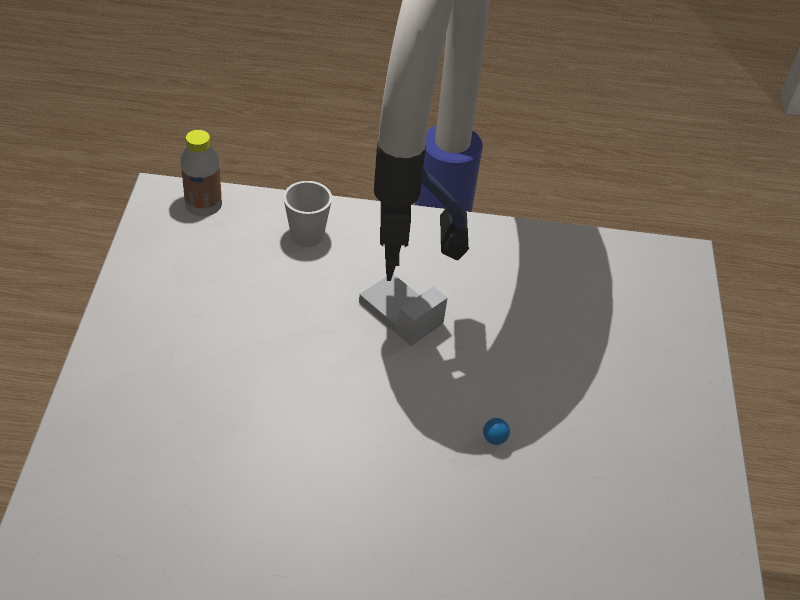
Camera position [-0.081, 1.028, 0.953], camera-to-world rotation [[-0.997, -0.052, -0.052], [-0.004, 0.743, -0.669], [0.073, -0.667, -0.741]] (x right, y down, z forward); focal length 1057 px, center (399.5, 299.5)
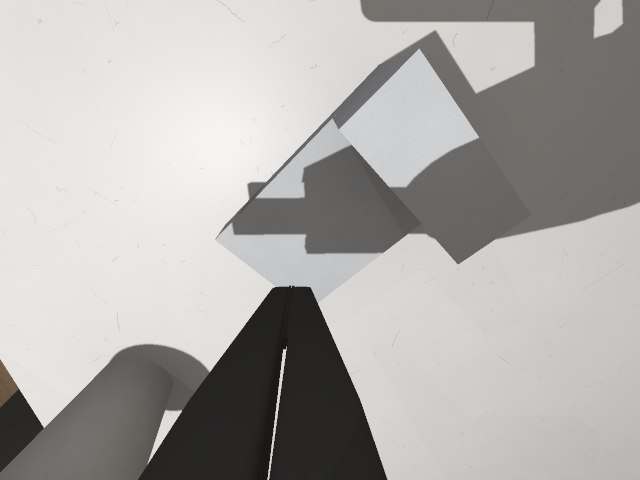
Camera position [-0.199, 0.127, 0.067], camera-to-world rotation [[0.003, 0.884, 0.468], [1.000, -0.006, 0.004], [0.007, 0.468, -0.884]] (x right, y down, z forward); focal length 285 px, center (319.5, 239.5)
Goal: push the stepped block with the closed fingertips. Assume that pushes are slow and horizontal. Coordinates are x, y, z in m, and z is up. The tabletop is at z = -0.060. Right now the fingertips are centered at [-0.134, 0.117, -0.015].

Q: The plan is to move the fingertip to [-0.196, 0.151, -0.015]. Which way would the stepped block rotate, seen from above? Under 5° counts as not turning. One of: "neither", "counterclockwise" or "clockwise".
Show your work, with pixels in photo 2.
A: The push goes from [292, 290] to [409, 99].
In photo 2, it goes mostly up.
The center of mass is at [362, 192]. Projected to the push's height, it's at [375, 220].
The push's line passes left of the center of mass.
Pushing up, left of the center of mass, turns it clockwise.
Answer: clockwise
